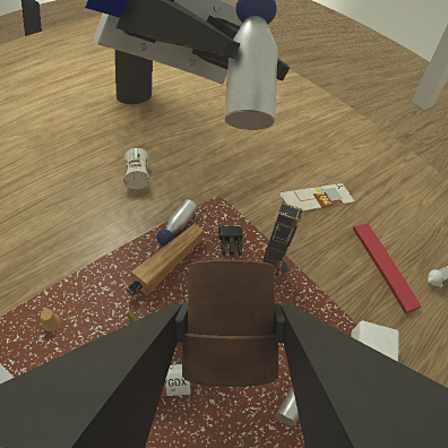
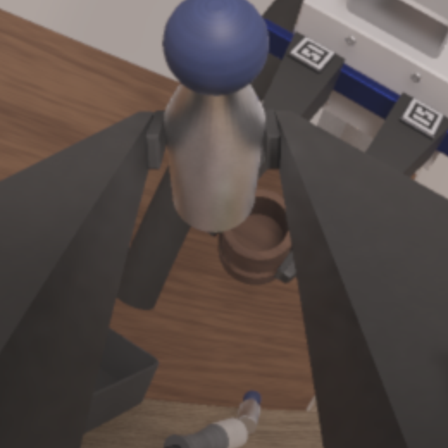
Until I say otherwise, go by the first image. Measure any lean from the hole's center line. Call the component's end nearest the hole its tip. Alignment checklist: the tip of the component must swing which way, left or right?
right
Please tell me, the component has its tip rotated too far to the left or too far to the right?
Too far to the left.
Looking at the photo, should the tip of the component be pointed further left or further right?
It should be pointed further right.
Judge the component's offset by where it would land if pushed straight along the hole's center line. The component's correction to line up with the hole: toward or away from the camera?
Toward
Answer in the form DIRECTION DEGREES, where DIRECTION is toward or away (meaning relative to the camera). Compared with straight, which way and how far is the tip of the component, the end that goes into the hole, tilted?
away 5
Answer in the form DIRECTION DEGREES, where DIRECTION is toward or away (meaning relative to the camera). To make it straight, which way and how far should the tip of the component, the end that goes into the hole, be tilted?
toward 5
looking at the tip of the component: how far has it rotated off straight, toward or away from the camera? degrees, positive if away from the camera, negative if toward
+5°
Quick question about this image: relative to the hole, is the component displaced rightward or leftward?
It's displaced rightward.
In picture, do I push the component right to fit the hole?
No
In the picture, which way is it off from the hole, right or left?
right
